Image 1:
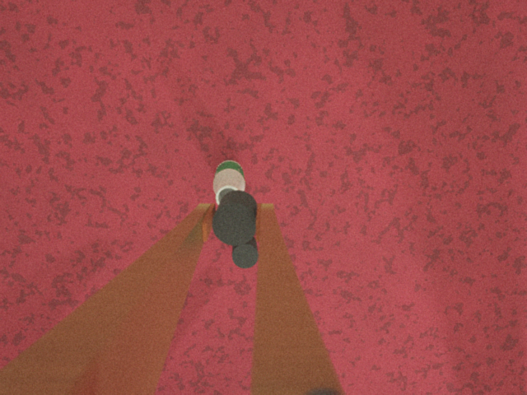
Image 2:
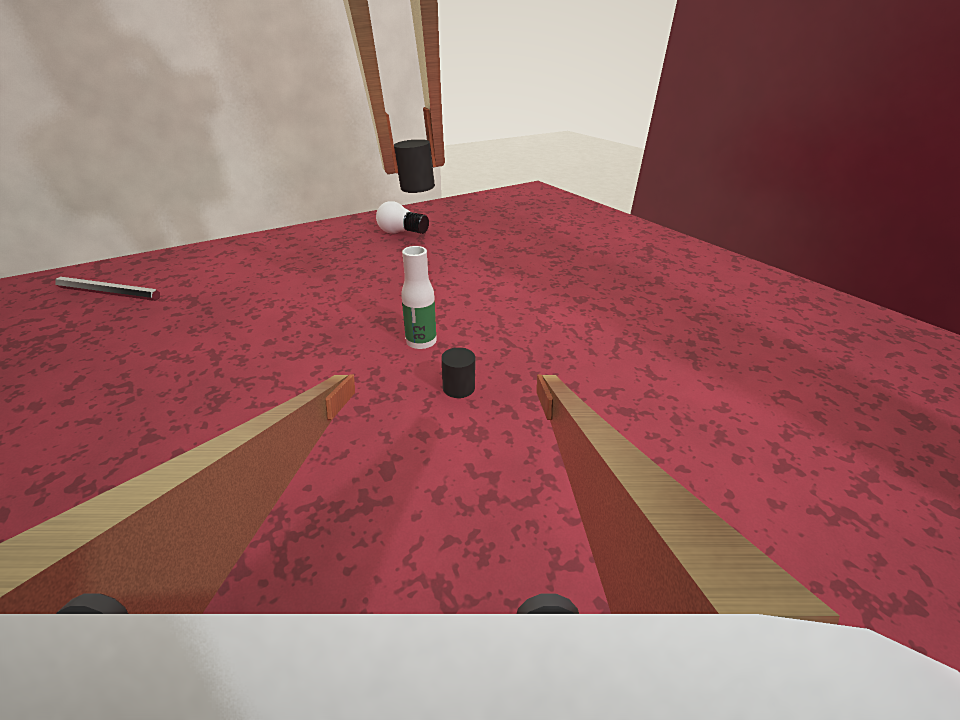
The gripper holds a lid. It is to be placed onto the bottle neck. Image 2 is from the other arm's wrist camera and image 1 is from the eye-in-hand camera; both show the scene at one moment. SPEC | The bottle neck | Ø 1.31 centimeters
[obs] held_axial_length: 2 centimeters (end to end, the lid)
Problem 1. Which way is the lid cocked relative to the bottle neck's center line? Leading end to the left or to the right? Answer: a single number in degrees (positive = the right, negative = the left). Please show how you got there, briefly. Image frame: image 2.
Leading end at (417, 187)
20 mm back along its center line: (411, 144)
If it were straight, that would be at (415, 144)
The difference has a component of 3.5 px to the left
At about 2.12 px/mm, that's 3.5 / 2.12 = 1.7 mm
Its tail end leans asin(1.7 / 20) = 5° that way, so its leading end points to the right
Answer: 5
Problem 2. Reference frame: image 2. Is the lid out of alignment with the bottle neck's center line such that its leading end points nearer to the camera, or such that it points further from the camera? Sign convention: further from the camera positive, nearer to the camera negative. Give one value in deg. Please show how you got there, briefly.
If it were straight, the lid would be seen about 74° from end-on
It's seen about 74° from end-on
Its tail end leans 74 - 74 = 0°
Answer: 0
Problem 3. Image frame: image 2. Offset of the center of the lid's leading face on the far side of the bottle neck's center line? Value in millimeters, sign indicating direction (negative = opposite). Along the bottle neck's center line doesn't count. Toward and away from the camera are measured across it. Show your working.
Image 2: leading end at (417, 187), bottle neck at (414, 250)
Image 1: leading end at (238, 209), bottle neck at (228, 197)
Let g be the gap along the axis, d the offset away from image 2's camera, and s the offset to the right in image 2
s ≈ 4.0 mm
In image 2 it looks 30.6 mm out along the axis: 0.92 g + 0.39 d = 30.6
In image 1 it looks 4.7 mm out along the axis: 0.27 g - 0.96 d + 0.11 s = 4.7
Solving: g = 31.4 mm, d = 4.4 mm
Answer: 4.4
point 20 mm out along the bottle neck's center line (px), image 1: (227, 209)
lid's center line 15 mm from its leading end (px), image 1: (235, 220)
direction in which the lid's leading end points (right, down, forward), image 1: [0.00, -0.25, 0.97]
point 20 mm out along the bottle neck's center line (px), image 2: (411, 213)
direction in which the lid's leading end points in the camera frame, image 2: [0.06, 0.79, 0.61]
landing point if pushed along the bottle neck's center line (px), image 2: (421, 247)
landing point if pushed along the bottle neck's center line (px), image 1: (237, 190)
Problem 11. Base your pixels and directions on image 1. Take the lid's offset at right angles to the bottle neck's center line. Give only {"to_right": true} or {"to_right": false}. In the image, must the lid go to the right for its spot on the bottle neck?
{"to_right": false}
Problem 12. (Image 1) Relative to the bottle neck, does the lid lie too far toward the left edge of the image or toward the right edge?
It lies too far toward the right edge.
